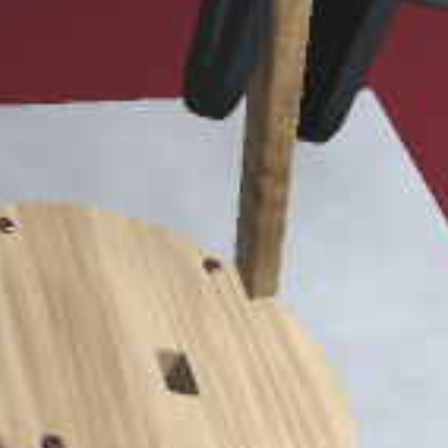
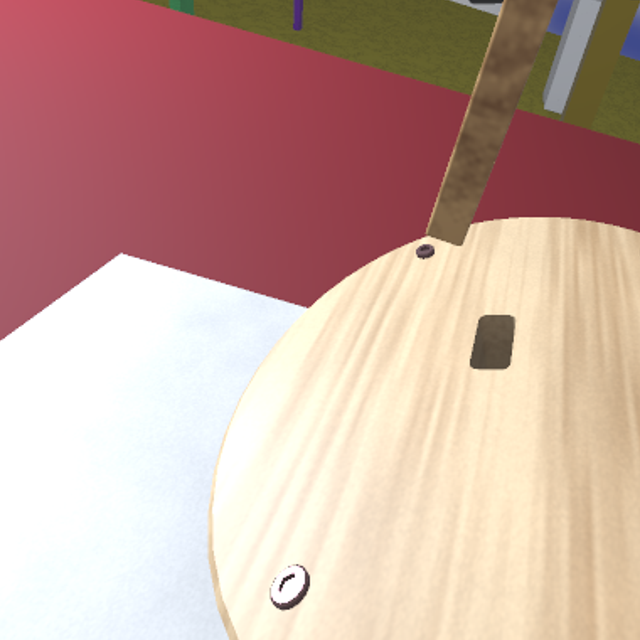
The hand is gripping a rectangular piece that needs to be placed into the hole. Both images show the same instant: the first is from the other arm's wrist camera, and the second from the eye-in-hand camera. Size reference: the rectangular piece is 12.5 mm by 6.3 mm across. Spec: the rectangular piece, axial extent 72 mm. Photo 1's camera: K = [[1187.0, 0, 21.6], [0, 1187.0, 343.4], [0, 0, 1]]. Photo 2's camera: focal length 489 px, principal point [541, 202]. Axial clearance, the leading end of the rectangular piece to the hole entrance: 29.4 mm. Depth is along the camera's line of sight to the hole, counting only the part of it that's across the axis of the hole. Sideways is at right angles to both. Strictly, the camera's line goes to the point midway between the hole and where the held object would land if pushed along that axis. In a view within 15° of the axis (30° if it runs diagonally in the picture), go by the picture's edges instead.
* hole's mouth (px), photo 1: [176, 372]
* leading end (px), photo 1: [255, 277]
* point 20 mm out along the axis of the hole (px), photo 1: [215, 306]
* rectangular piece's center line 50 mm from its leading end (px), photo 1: [275, 72]
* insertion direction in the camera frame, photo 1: [-0.33, 0.72, 0.61]
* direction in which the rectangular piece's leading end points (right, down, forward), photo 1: [0.07, 0.70, 0.71]
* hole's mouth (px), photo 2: [493, 340]
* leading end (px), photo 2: [451, 220]
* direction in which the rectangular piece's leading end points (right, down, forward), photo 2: [-0.37, 0.79, 0.49]
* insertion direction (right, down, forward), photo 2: [0.03, 0.85, 0.53]
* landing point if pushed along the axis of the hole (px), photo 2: [469, 339]
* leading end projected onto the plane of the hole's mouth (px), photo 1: [196, 376]
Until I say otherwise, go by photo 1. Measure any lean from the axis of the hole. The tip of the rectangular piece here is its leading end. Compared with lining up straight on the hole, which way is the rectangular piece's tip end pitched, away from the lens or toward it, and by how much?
Away from the lens, 15°
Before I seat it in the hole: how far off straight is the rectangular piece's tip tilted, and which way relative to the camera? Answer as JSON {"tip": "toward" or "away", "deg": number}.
{"tip": "away", "deg": 15}
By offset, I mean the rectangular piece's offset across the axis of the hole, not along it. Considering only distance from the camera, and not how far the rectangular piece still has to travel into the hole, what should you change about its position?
Move it closer to the camera
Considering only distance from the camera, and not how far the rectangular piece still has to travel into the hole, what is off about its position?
It is too far from the camera
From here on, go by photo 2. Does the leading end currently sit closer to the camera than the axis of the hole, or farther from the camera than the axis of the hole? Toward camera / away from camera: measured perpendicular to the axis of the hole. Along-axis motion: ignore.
farther
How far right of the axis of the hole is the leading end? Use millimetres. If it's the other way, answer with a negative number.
-4.7
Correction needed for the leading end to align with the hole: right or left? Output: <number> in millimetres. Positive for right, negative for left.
4.7
